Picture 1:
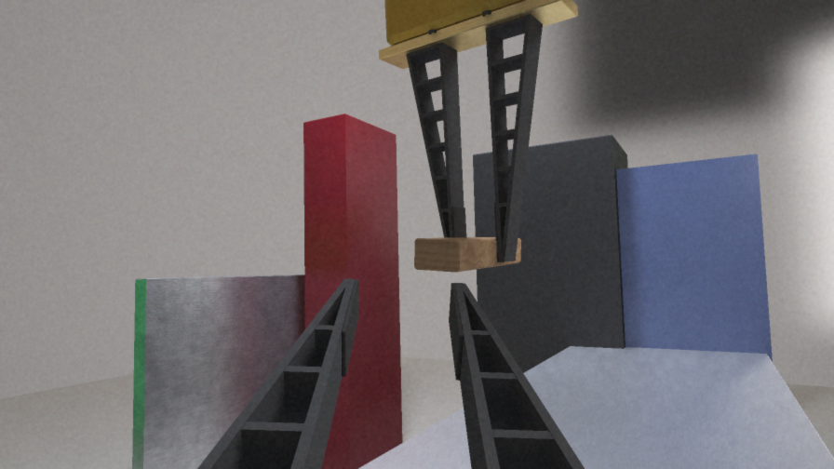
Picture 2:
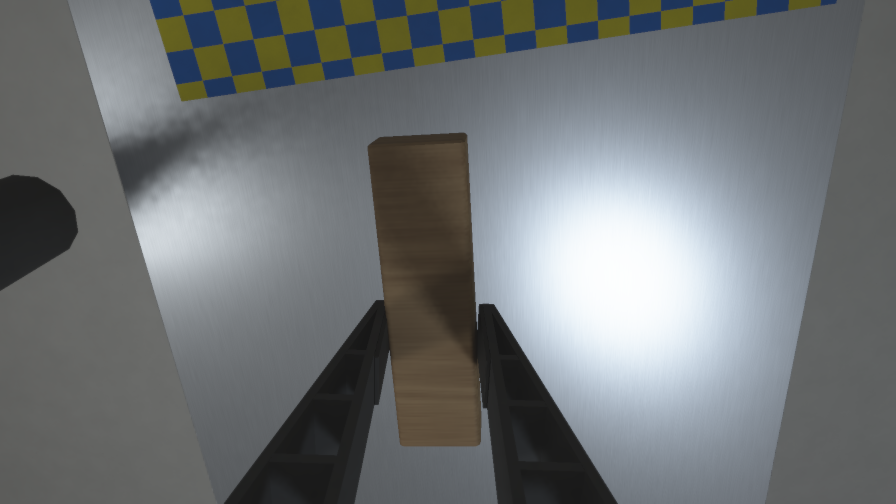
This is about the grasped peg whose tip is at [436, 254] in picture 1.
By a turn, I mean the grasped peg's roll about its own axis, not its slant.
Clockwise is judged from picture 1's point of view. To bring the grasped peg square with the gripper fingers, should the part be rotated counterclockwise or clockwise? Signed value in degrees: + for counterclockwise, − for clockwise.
5
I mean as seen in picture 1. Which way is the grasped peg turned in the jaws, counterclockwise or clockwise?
clockwise
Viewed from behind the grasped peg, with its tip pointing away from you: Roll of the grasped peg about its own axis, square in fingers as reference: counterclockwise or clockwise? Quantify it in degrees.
5° counterclockwise
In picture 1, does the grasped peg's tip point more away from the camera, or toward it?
toward
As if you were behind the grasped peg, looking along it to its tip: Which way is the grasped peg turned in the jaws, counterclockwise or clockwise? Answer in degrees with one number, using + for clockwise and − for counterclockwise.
-5
